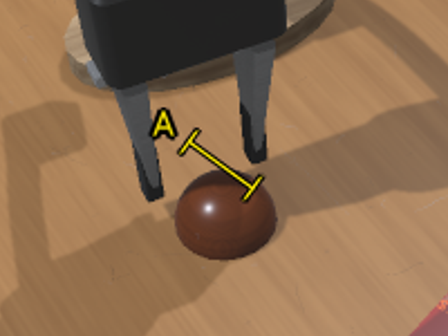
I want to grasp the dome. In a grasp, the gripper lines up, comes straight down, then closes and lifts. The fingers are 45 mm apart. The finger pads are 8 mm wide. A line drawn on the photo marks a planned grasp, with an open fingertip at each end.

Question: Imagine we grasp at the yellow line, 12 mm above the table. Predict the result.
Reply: A finger hits the dome on the way in.
